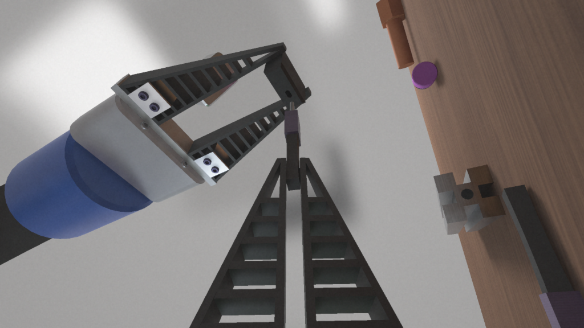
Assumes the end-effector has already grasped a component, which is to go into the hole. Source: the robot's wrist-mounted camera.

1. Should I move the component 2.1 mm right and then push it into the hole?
No. That move goes the wrong way. Swing the component's back end 2.8° towards the camera, pivoting on its tip. Roll it 20.5° counterclockwise, as seen from its back end. Shift the component 2.1 mm left. Then guide it straight in.

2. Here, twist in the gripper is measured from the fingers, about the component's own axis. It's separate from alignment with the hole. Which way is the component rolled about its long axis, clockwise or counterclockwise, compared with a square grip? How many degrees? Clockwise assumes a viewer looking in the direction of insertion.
Can't tell exactly from this view: somewhere between 5.0° clockwise and 29.0° counterclockwise. I'd look again from closer, or from another side.

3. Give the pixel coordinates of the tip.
(292, 104)

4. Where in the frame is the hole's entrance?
(288, 94)

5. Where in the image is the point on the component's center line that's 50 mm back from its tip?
(293, 179)

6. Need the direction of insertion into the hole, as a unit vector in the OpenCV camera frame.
[0.01, -0.64, 0.77]

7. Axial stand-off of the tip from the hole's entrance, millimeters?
10.8 mm

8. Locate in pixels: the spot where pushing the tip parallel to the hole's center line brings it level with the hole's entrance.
(292, 94)

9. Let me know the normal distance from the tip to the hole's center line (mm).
2.1 mm
